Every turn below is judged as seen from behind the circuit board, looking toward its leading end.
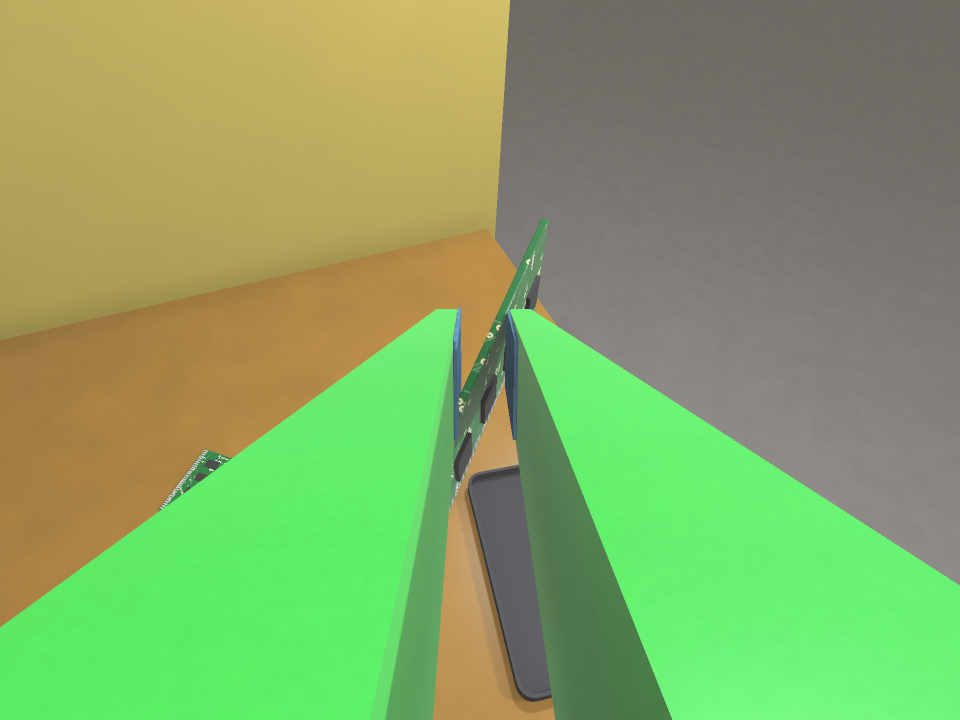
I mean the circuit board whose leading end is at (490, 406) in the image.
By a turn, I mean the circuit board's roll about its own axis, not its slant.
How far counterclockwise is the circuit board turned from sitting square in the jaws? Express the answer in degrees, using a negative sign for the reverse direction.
-22

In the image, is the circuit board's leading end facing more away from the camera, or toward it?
Away
